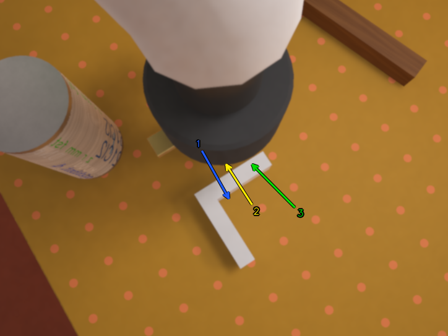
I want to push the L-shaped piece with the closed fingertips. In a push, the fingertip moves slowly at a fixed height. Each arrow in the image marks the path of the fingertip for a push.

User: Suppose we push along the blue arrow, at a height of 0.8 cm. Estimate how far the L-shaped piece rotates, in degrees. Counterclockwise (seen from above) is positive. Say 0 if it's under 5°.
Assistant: 0
